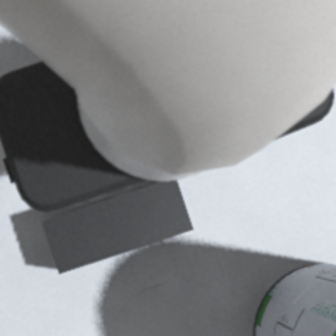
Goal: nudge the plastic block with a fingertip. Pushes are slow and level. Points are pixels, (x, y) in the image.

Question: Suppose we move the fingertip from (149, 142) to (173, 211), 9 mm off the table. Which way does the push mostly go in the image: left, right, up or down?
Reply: down

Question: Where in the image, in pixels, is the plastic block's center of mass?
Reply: (116, 225)

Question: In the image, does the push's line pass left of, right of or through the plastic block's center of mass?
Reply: Right of it

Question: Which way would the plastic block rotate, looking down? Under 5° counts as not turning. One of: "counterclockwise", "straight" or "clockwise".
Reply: clockwise
